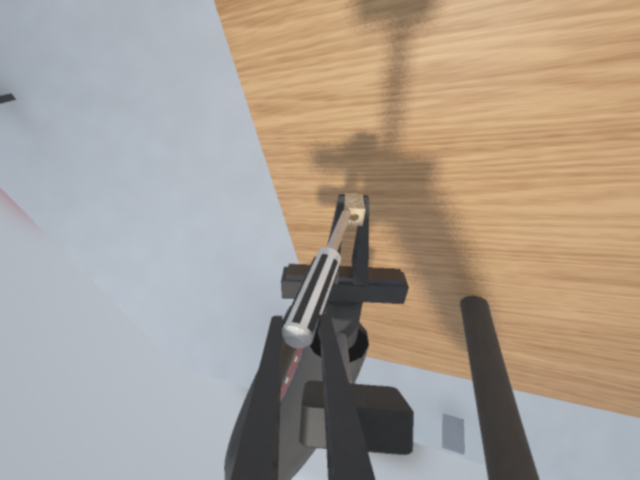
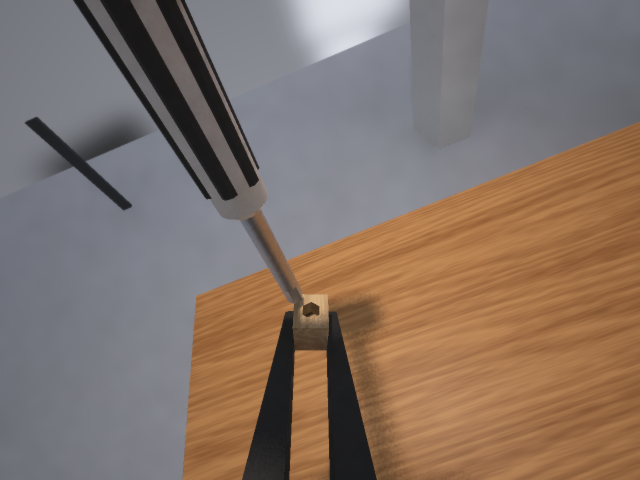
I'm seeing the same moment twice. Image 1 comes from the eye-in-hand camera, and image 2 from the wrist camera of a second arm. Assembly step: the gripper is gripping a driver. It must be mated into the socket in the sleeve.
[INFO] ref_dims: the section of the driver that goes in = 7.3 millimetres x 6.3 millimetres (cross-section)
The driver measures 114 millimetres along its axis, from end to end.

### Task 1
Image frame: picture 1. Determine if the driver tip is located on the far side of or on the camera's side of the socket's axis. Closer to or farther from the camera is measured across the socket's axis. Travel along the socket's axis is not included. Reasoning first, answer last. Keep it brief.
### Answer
Picture 1: tip at (346, 213), socket at (354, 217)
Picture 2: tip at (295, 297), socket at (311, 310)
Let g be the gap along the axis, d the offset away from picture 1's camera, and s the offset to the right in picture 1
s ≈ -5.5 mm
In picture 1 it looks -3.6 mm out along the axis: 0.57 g + 0.82 d + 0.02 s = -3.6
In picture 2 it looks 5.4 mm out along the axis: 0.49 g - 0.86 d + 0.16 s = 5.4
Solving: g = 2.4 mm, d = -5.9 mm
Answer: Camera's side

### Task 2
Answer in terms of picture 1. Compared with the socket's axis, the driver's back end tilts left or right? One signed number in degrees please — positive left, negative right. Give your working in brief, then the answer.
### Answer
Tip at (346, 213)
50 mm back along its center line: (329, 254)
If it were straight, that would be at (350, 258)
The difference has a component of 19.9 px left
At about 1.59 px/mm, that's 19.9 / 1.59 = 12.5 mm
Its back end leans asin(12.5 / 50) = 14° that way, so its tip points right
Answer: 14

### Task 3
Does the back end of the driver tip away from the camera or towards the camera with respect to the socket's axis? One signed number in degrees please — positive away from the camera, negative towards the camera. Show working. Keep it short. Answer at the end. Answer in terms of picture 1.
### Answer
Tip at (346, 213)
50 mm back along its center line: (329, 254)
If it were straight, that would be at (350, 258)
The difference has a component of 3.7 px towards the camera
At about 1.17 px/mm, that's 3.7 / 1.17 = 3.2 mm
Its back end leans asin(3.2 / 50) = 4° that way, so its tip points away from the camera
Answer: -4

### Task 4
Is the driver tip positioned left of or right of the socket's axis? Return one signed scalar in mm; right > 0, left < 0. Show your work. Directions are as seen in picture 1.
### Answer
Tip at (346, 213), socket at (354, 217)
Gap along the axis ≈ 2.5 mm
Pushed straight in, it lands at (346, 211)
Its miss has a component of 7.2 px left
Scale that way ≈ 1.3 px/mm
Offset = 7.2 / 1.3 = 5.5 mm
Answer: -5.5

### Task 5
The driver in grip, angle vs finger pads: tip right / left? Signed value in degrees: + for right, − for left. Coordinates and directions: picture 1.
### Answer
20
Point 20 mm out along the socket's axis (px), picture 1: (356, 232)
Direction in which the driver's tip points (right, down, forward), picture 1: [0.29, -0.60, 0.75]
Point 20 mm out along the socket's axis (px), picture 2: (311, 283)
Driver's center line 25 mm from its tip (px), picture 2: (275, 260)
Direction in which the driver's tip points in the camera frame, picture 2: [0.23, 0.67, 0.71]
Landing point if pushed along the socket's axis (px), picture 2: (296, 300)

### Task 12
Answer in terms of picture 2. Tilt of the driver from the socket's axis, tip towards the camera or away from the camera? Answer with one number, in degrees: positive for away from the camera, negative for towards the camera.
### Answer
-2

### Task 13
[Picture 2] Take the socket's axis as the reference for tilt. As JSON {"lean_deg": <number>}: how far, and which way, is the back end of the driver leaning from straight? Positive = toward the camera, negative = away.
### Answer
{"lean_deg": -2}

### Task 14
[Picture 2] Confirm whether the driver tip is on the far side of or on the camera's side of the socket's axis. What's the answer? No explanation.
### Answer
Far side

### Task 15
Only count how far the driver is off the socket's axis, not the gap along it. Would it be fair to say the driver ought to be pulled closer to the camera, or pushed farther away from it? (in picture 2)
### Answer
pulled

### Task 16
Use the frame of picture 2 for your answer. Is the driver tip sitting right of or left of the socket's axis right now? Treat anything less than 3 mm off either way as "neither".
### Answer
Left

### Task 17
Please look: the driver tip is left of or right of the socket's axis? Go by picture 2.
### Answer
Left
